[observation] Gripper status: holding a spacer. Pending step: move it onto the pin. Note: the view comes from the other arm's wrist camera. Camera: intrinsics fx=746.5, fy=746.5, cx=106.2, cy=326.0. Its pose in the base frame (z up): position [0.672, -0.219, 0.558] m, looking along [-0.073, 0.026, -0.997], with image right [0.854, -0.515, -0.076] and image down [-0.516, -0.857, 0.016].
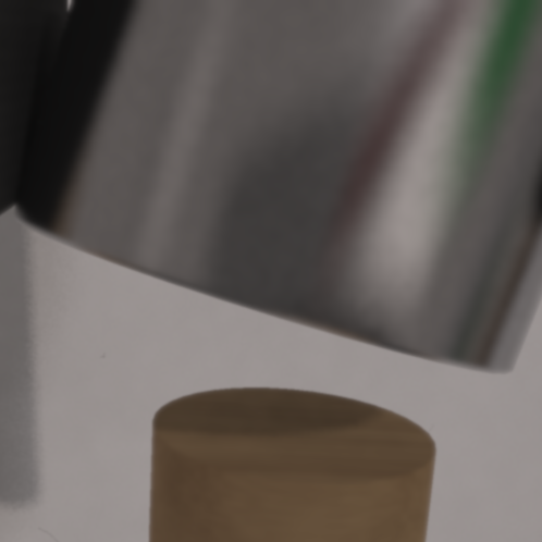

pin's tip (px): (288, 427)
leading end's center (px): (249, 286)
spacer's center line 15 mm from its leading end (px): (314, 89)
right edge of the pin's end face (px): (433, 440)
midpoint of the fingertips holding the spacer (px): (291, 197)
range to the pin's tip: 6.1 cm
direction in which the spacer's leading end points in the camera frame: [-0.28, 0.94, 0.16]
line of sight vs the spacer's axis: 86.7°
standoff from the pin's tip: 11 mm
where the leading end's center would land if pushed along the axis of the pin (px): (241, 423)
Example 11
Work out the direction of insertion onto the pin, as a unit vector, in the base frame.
[-0.53, -0.82, -0.19]
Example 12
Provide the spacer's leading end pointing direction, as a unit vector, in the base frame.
[-0.74, -0.66, -0.13]
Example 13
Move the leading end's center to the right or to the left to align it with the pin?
right
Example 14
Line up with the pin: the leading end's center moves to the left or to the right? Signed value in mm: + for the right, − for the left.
4
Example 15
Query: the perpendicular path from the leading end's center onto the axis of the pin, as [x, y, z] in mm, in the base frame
[3.0, -2.0, 0.4]
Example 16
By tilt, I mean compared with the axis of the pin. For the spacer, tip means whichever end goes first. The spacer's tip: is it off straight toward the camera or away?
Toward, by 5.9°.
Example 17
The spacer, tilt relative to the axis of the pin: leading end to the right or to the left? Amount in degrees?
14.6° left
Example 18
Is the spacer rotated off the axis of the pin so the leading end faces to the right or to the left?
left
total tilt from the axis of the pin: 15.8°
